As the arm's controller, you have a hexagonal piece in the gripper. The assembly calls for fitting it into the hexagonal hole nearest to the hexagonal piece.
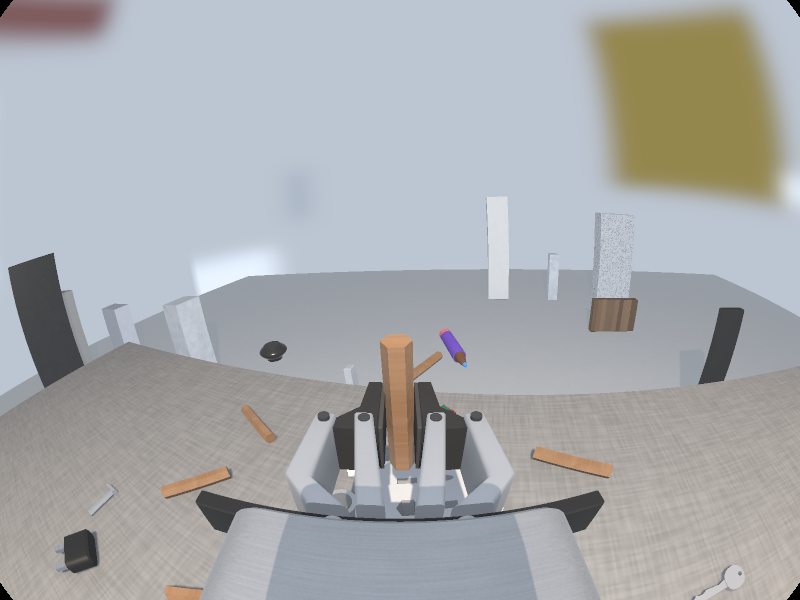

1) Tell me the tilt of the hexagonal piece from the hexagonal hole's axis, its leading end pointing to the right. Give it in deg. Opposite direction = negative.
-2
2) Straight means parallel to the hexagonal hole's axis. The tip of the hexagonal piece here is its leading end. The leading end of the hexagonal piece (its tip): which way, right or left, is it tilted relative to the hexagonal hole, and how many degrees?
Left, 2°
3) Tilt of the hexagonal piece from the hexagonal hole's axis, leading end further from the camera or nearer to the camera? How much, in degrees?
further, 3 degrees
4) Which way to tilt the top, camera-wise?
Away from the camera.
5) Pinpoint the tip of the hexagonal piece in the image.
(402, 462)
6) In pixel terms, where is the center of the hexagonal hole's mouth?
(407, 507)
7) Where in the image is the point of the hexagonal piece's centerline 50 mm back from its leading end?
(398, 386)
